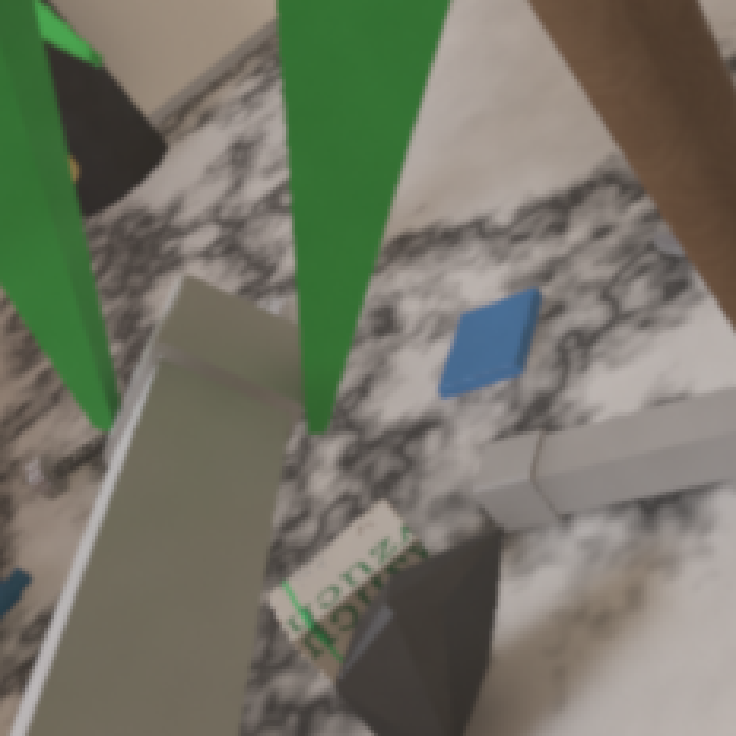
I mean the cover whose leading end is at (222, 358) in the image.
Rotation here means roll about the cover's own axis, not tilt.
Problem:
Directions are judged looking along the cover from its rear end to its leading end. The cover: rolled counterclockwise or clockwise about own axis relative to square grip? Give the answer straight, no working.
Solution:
clockwise
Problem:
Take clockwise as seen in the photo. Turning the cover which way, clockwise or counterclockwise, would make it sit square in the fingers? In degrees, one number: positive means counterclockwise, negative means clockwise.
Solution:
26
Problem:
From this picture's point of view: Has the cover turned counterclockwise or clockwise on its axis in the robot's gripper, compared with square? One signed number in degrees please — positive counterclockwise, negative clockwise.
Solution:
-26
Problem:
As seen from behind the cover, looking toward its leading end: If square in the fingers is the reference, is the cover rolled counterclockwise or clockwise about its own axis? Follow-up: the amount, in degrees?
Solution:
clockwise, 26°
